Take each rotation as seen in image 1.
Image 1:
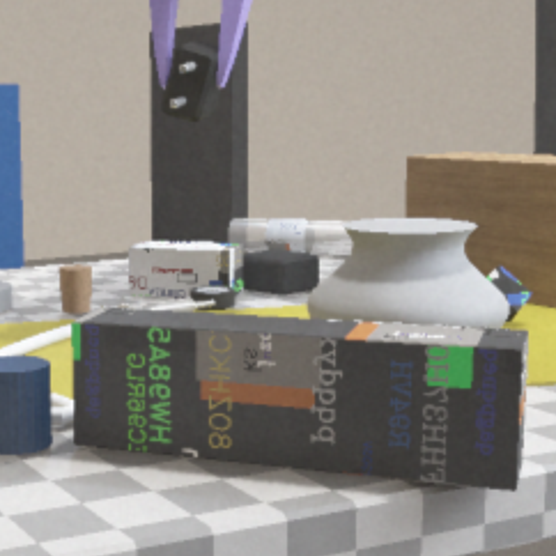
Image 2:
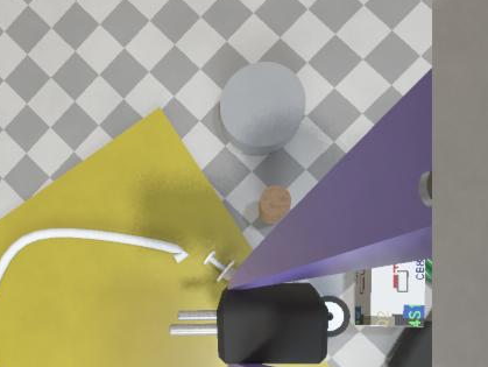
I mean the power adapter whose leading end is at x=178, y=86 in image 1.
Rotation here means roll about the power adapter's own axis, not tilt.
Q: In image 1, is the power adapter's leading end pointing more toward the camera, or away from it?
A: toward

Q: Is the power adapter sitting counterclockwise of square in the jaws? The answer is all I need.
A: no
